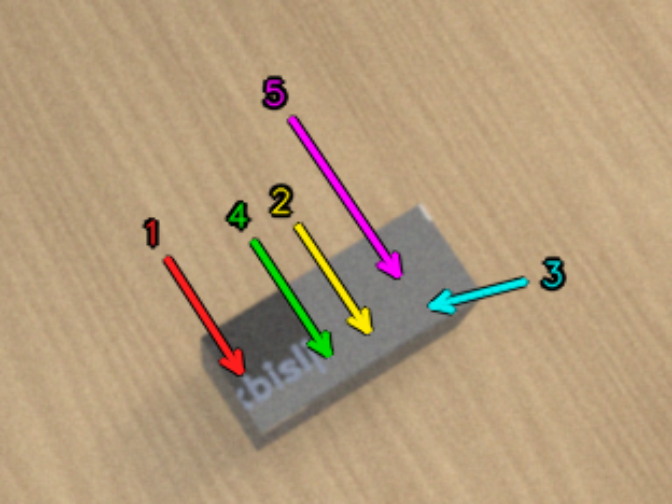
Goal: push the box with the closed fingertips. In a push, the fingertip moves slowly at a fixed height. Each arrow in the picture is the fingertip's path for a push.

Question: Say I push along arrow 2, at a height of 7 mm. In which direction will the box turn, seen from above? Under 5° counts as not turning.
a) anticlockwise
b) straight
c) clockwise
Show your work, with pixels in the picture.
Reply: The push goes from [298, 226] to [367, 329].
In the picture, it goes mostly down.
The center of mass is at [335, 332]. Projected to the push's height, it's at [332, 339].
The push's line passes right of the center of mass.
Pushing down, right of the center of mass, turns it clockwise.
Answer: c
